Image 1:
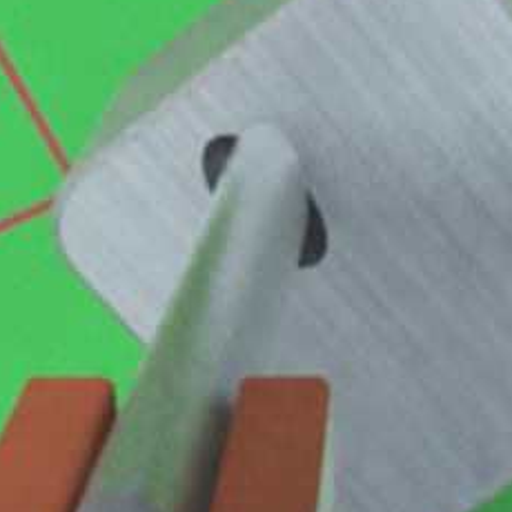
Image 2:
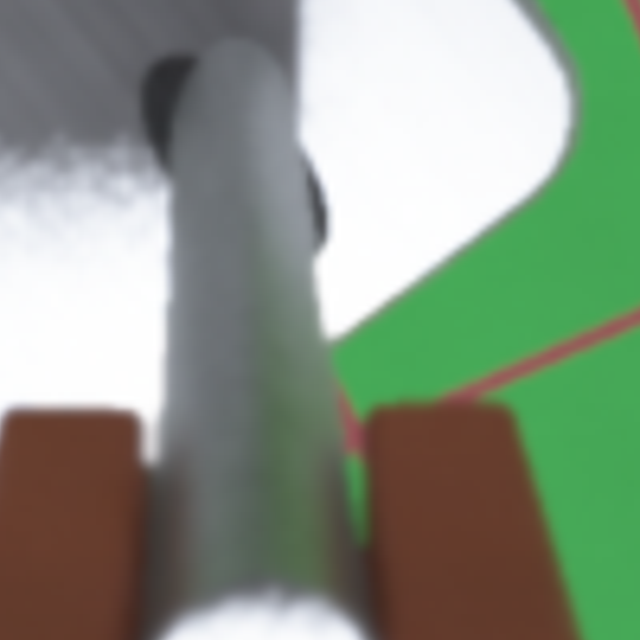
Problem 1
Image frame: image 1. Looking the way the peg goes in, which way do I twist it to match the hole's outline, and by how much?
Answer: Counterclockwise, 38°

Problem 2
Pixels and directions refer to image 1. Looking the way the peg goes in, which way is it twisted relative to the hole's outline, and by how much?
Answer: Clockwise, 38°
